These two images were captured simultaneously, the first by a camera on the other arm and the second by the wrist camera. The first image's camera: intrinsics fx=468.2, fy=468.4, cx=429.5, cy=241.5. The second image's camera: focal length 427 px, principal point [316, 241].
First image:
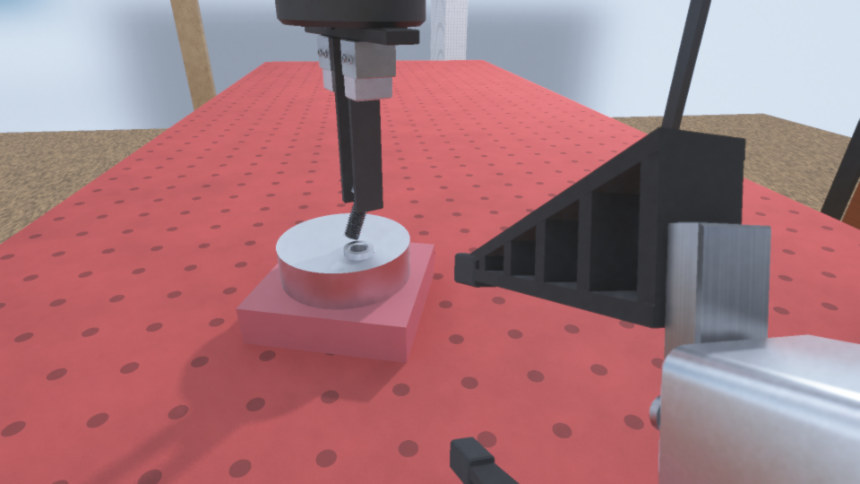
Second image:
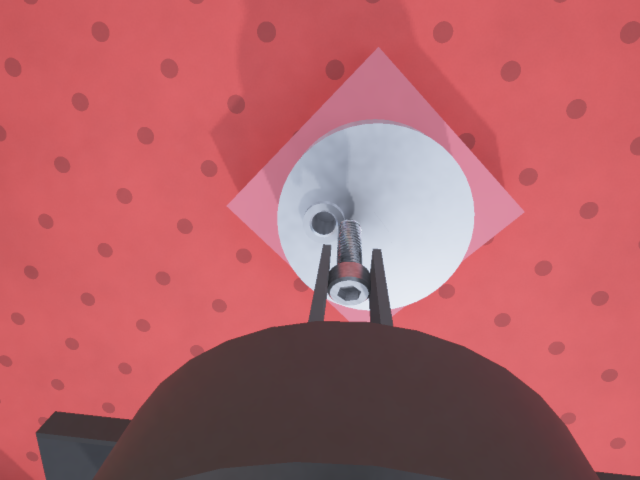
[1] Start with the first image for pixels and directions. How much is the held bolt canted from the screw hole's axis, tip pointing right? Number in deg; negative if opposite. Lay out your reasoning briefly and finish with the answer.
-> Tip at [351, 237]
10 mm back along its center line: [355, 221]
If it were straight, that would be at [349, 222]
The difference has a component of 5.7 px right
At about 1.68 px/mm, that's 5.7 / 1.68 = 3.4 mm
Its rear end leans asin(3.4 / 10) = 20° that way, so its tip points left
=> -20

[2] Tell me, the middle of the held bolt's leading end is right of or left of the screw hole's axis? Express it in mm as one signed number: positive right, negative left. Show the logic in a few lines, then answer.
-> Tip at [351, 237], screw hole at [358, 247]
Gap along the axis ≈ 1.9 mm
Pushed straight in, it lands at [351, 240]
Its miss has a component of 6.6 px left
Scale that way ≈ 1.68 px/mm
Offset = 6.6 / 1.68 = 3.9 mm
=> -3.9

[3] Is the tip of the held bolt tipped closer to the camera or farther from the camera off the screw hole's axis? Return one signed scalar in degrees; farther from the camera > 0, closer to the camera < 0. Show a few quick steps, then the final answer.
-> Tip at [351, 237]
10 mm back along its center line: [355, 221]
If it were straight, that would be at [349, 222]
The difference has a component of 1.2 px farther from the camera
At about 0.69 px/mm, that's 1.2 / 0.69 = 1.7 mm
Its rear end leans asin(1.7 / 10) = 10° that way, so its tip points closer to the camera
=> -10

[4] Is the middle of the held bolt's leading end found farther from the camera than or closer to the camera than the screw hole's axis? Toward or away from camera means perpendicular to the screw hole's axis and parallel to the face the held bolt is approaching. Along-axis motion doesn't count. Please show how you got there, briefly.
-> The first image: tip at [351, 237], screw hole at [358, 247]
The second image: tip at [349, 227], screw hole at [323, 223]
Let g be the gap along the axis, d the offset away from the first image's camera, and s the offset to the right in the first image
s ≈ -3.9 mm
In the first image it looks 6.4 mm out along the axis: 0.89 g + 0.46 d = 6.4
In the second image it looks 10.9 mm across the axis (right is positive): 0.97 d - 0.24 s = 10.9
Solving: g = 1.9 mm, d = 10.3 mm
=> farther
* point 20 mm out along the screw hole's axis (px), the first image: [356, 216]
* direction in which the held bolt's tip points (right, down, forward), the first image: [-0.31, 0.93, 0.21]
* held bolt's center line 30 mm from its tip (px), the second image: [349, 281]
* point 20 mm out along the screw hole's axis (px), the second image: [320, 239]
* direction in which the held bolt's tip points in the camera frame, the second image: [0.06, -0.68, 0.74]
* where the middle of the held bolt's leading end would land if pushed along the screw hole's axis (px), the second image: [349, 226]
